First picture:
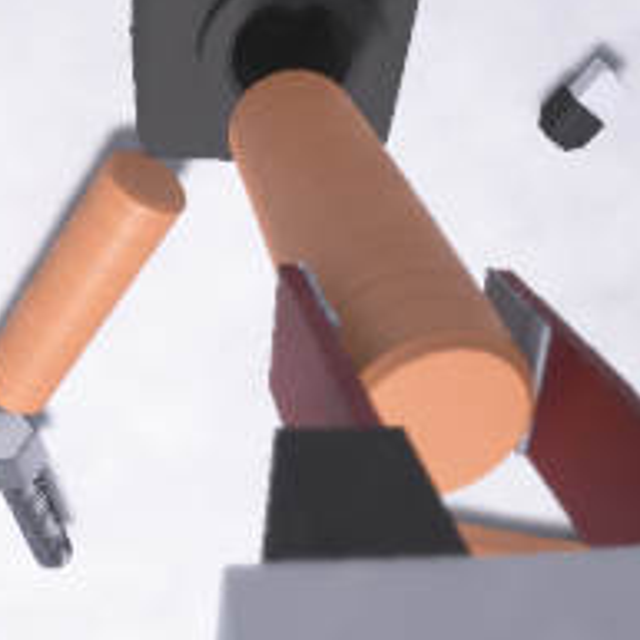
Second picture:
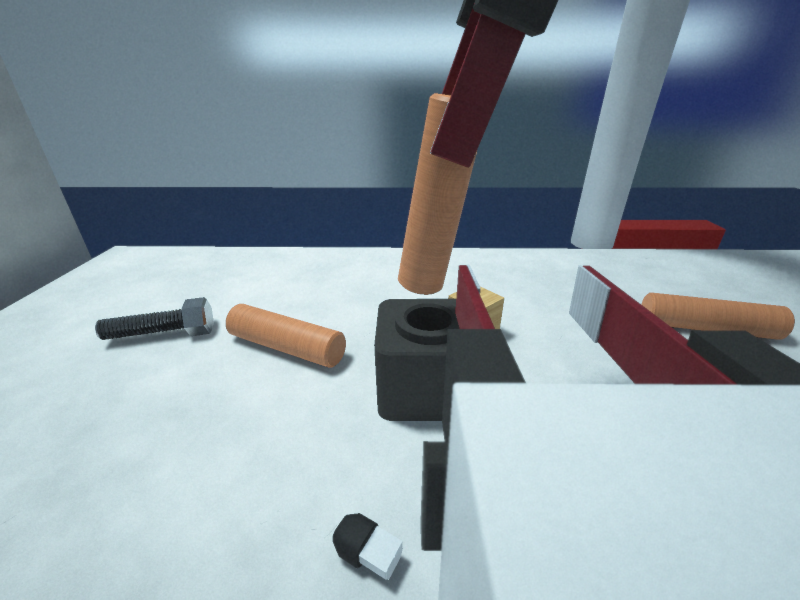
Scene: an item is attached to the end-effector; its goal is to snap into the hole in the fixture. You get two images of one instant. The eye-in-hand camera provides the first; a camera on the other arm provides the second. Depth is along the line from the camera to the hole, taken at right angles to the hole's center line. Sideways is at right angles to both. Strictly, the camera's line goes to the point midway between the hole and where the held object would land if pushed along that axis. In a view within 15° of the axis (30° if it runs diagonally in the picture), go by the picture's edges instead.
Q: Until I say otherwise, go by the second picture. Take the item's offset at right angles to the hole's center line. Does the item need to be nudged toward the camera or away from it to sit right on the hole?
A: Toward it
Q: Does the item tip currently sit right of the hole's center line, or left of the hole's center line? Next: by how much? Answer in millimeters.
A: Left, 7.1 mm
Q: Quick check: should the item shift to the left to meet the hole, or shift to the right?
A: It should shift to the right.
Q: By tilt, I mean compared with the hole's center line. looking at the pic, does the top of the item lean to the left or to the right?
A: right
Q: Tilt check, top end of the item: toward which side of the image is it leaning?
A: Right
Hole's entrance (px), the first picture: (294, 59)
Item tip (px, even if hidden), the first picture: (292, 129)
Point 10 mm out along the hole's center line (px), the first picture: (301, 78)
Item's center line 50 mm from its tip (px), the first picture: (342, 224)
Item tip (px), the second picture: (419, 284)
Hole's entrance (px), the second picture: (429, 316)
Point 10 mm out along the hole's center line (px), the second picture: (429, 304)
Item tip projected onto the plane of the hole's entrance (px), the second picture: (419, 313)
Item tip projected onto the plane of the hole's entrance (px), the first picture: (277, 82)
